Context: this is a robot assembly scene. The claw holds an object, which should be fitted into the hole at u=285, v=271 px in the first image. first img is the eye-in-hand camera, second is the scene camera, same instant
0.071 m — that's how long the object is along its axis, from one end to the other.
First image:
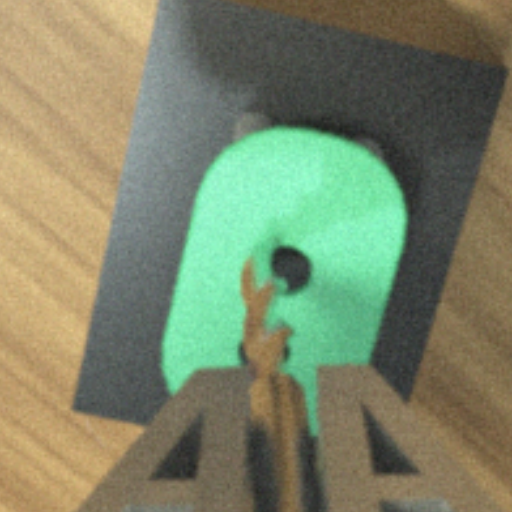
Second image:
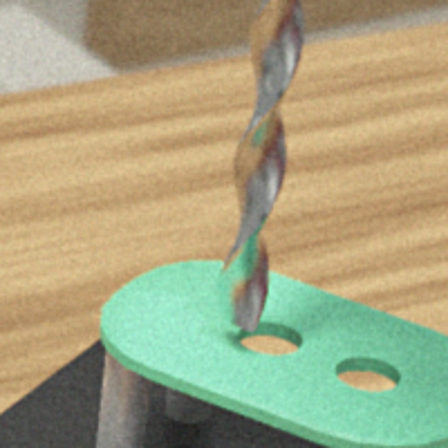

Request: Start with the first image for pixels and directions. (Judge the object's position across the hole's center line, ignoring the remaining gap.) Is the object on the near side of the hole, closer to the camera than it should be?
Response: Yes

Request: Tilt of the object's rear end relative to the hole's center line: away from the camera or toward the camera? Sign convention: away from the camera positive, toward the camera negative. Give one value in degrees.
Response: 0.1

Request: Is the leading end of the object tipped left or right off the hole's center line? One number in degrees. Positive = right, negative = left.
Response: -2.6

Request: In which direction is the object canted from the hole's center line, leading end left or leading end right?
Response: left

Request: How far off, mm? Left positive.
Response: 3.1 mm

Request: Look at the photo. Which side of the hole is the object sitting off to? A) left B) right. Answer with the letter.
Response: A

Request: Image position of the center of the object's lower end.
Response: [260, 256]

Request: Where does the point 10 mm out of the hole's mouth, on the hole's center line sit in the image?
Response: [286, 300]

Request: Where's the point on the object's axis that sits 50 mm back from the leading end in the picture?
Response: [282, 454]

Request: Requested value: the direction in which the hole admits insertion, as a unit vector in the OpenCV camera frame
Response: [-0.01, -0.31, 0.95]

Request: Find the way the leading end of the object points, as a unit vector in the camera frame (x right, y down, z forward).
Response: [-0.05, -0.31, 0.95]

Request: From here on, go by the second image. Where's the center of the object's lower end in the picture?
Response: [238, 319]

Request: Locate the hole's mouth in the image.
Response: [270, 338]

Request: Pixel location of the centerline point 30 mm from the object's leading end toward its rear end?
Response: [274, 52]

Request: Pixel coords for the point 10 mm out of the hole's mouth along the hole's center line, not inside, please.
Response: [281, 254]

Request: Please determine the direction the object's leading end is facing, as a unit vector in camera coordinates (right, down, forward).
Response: [-0.12, 0.90, 0.42]

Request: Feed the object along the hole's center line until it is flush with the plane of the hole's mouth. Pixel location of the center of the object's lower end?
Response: [234, 345]

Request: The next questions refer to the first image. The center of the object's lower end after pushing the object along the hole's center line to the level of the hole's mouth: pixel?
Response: [260, 248]

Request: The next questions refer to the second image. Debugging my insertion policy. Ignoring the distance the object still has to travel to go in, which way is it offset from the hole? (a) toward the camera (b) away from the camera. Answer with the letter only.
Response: a

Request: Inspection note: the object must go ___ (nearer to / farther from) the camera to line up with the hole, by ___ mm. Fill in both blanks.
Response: Farther from, 2.5 mm

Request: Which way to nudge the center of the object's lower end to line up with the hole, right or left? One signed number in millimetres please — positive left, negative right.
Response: -3.6
